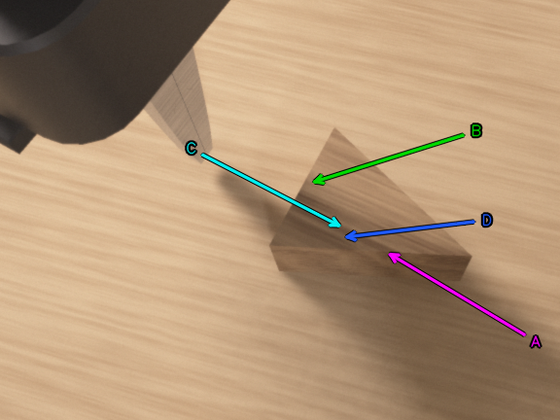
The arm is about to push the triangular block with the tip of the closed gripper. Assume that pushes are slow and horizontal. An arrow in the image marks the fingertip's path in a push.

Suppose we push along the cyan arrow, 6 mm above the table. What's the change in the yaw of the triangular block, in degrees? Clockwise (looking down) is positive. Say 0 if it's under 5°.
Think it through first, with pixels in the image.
The push goes from (202, 154) to (338, 225).
In the image, it goes mostly right.
The center of mass is at (357, 222). Projected to the push's height, it's at (357, 231).
The push's line passes through the center of mass.
Pushing right, through the center of mass, slides it with almost no turn.
Answer: 0
